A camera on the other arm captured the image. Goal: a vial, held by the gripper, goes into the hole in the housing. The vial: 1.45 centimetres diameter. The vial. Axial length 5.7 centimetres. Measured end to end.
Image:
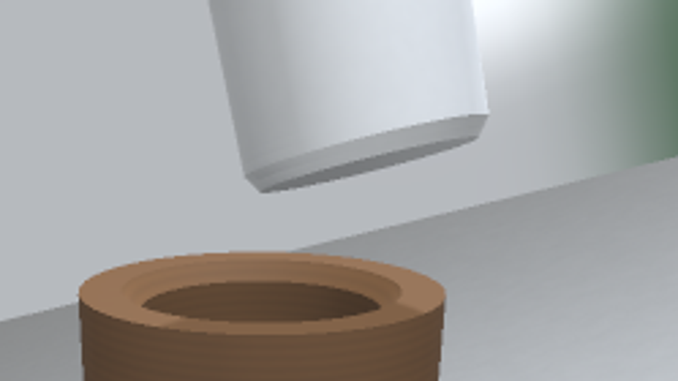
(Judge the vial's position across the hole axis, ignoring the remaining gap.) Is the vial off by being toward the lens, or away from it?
Toward the lens, 1.7 mm.
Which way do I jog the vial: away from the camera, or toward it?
away
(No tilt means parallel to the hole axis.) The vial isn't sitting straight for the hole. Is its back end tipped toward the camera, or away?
Away
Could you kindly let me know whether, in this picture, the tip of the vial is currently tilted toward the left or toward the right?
The tip is tilted toward the right.
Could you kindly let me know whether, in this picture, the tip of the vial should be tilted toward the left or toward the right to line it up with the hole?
The tip should be tilted toward the left.
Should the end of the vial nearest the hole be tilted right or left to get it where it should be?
left
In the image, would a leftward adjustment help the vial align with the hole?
Yes
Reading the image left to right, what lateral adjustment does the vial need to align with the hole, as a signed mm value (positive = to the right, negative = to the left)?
-6.2 mm
